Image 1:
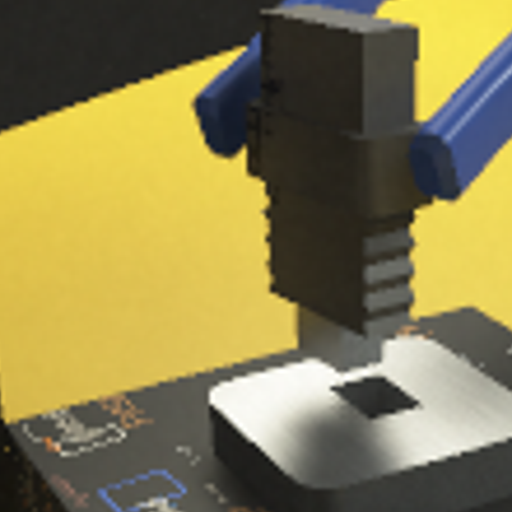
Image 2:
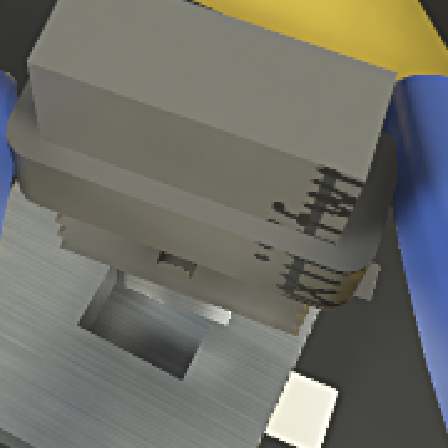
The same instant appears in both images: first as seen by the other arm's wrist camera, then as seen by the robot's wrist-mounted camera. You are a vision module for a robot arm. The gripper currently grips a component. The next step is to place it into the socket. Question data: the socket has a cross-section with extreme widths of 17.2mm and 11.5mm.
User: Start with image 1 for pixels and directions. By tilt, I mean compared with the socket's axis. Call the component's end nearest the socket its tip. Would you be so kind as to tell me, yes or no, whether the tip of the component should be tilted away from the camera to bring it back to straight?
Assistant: Yes

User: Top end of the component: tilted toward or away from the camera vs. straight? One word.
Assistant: away

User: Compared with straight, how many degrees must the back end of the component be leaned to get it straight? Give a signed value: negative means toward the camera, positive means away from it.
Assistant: -3°

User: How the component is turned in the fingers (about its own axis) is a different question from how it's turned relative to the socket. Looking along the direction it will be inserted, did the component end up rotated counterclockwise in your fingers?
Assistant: No

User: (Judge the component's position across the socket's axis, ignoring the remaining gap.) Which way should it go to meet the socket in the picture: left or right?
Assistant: Right

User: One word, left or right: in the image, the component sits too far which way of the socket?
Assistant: left

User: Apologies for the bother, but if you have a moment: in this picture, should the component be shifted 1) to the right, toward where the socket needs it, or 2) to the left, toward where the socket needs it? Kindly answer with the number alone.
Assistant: 1

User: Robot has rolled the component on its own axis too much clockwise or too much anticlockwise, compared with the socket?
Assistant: anticlockwise

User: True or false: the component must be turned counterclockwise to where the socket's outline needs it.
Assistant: False
